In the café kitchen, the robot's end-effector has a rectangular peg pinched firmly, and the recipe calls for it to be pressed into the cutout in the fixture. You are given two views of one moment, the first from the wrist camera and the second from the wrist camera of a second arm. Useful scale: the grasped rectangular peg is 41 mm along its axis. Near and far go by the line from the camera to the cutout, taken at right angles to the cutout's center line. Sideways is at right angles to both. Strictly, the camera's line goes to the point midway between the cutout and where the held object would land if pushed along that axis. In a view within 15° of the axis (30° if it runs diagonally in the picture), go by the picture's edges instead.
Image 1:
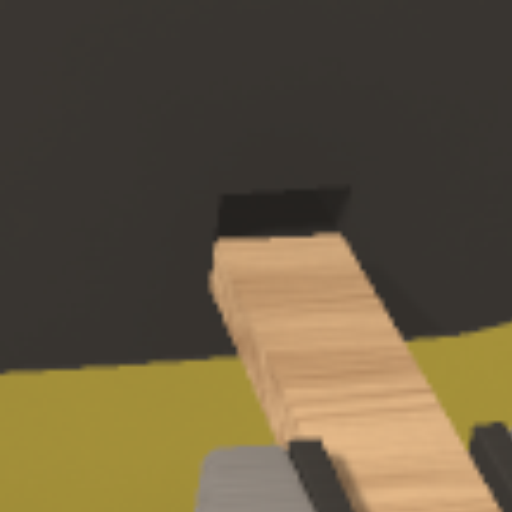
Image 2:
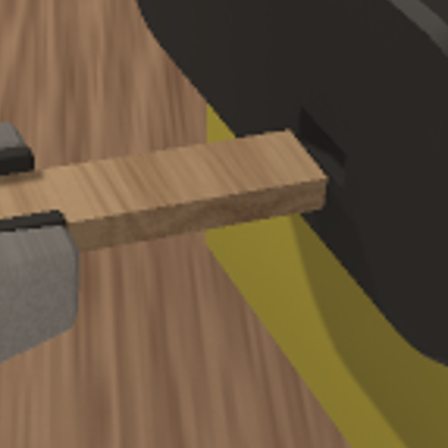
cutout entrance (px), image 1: (283, 217)
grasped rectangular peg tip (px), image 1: (276, 261)
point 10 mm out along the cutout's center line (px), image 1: (325, 291)
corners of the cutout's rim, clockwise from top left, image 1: (220, 195), (351, 185), (344, 238), (214, 248)
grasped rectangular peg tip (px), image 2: (305, 168)
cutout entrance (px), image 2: (321, 146)
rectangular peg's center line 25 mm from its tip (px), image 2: (79, 207)
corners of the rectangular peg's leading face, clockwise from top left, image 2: (289, 130), (327, 177), (323, 208), (285, 159)
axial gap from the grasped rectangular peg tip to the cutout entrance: 1.4 mm
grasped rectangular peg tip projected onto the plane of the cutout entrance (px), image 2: (317, 165)
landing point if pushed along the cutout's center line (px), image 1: (270, 251)
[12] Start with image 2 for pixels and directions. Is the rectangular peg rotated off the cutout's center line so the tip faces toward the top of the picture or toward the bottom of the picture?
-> down
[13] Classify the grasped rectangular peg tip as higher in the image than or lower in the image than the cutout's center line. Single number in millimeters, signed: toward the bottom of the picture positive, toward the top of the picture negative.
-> 1.8
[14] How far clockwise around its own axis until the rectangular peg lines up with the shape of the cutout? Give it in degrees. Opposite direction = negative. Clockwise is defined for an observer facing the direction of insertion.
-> 0
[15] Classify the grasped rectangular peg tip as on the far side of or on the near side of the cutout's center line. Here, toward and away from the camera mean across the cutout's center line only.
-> far side
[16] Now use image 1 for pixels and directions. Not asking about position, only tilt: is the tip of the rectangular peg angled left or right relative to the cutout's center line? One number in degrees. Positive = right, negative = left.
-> 1
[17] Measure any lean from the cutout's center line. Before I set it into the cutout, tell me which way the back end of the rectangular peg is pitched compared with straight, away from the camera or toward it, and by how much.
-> Toward the camera by 5°
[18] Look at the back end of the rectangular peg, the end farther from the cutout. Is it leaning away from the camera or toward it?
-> Toward it
